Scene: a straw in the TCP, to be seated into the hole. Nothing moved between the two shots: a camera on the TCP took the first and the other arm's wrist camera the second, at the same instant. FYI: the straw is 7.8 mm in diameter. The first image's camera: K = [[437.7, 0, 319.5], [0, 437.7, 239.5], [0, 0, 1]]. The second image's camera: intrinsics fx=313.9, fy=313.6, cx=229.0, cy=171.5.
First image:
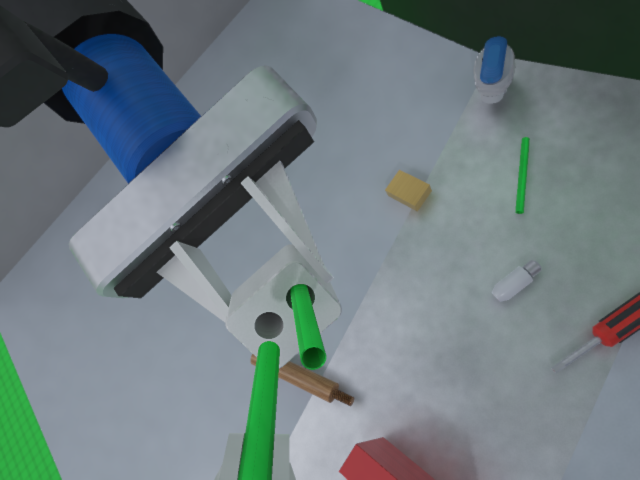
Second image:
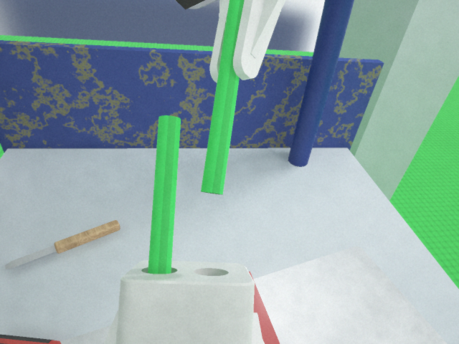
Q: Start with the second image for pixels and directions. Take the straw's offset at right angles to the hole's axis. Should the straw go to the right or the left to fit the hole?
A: It should go to the right.
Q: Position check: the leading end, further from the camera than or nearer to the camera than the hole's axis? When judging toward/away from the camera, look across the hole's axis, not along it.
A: Nearer
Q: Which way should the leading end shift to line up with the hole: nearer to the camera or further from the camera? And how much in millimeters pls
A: 1.4 mm further
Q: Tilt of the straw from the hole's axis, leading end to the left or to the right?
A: Left
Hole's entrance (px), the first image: (269, 325)
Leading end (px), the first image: (269, 350)
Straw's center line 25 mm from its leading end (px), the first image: (264, 393)
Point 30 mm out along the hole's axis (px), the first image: (269, 359)
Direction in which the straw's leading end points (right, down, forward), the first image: [-0.05, -0.28, 0.96]
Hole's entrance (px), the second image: (211, 271)
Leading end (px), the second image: (211, 193)
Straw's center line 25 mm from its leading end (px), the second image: (221, 124)
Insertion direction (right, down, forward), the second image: [-0.05, 0.99, -0.10]
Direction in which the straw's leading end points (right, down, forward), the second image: [-0.14, 0.98, -0.11]
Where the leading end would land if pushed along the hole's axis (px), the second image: (207, 272)
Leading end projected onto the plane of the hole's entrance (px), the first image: (268, 321)
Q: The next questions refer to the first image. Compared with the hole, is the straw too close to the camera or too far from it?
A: Too close
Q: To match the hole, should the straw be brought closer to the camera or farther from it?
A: Farther
